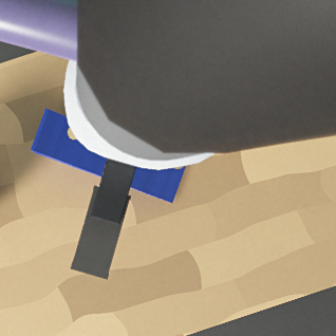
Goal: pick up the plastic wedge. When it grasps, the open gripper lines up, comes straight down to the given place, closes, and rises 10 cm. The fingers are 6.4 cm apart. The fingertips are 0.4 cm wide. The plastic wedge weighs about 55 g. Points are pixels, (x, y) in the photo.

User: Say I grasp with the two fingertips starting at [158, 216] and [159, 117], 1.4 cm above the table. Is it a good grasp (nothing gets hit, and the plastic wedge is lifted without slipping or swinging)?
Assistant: No
